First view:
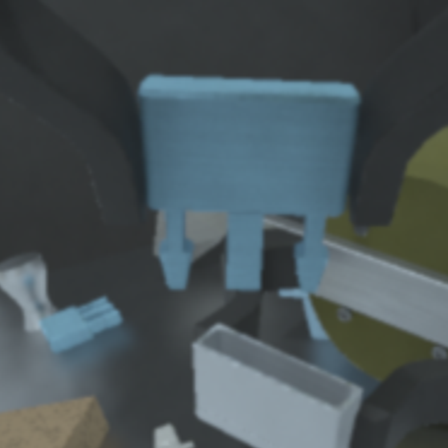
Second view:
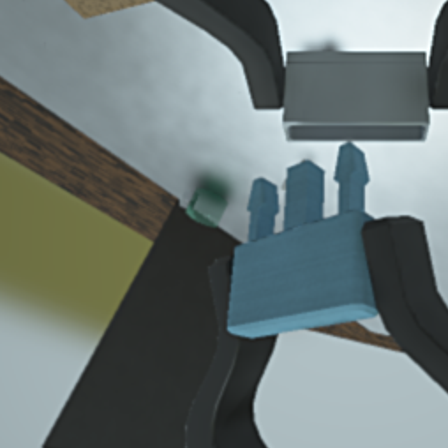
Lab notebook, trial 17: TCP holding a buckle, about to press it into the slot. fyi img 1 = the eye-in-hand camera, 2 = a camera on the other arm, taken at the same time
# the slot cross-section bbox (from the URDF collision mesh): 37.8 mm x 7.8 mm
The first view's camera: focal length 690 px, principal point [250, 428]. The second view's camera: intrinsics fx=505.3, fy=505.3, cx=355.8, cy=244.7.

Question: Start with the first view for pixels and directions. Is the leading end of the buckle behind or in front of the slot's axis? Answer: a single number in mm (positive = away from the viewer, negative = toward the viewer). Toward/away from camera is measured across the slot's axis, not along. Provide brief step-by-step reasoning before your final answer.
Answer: The first view: leading end at [243, 283], slot at [275, 364]
The second view: leading end at [306, 167], slot at [356, 133]
Let g be the gap along the axis, d the offset away from the first view's camera, and s the offset to the right in the first view
s ≈ -7.8 mm
In the first view it looks 18.0 mm out along the axis: 0.77 g + 0.64 d + 0.02 s = 18.0
In the second view it looks 8.8 mm out along the axis: 0.85 g - 0.44 d - 0.29 s = 8.8
Solving: g = 13.8 mm, d = 11.8 mm
Answer: 11.8

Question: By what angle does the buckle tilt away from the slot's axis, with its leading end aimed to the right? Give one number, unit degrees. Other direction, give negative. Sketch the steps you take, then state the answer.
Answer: Leading end at [243, 283]
30 mm back along its center line: [247, 149]
If it were straight, that would be at [244, 151]
The difference has a component of 3.3 px to the right
At about 5.12 px/mm, that's 3.3 / 5.12 = 0.6 mm
Its rear end leans asin(0.6 / 30) = 1° that way, so its leading end points to the left
Answer: -1

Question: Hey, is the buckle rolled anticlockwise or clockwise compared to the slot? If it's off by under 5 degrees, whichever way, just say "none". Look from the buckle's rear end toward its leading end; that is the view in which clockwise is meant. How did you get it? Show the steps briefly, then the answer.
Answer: Across its leading end, its midline runs from [169, 280] to [316, 285]
Matched to the slot, that would run from [186, 259] to [305, 308]
So it's rolled about 35° anticlockwise
Answer: Anticlockwise
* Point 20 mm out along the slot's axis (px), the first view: [279, 290]
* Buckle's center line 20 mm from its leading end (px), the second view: [302, 238]
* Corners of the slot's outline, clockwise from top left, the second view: [286, 125], [425, 125], [422, 140], [290, 140]
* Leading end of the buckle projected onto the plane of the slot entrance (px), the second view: [307, 121]
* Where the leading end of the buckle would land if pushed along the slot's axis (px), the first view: [242, 332]
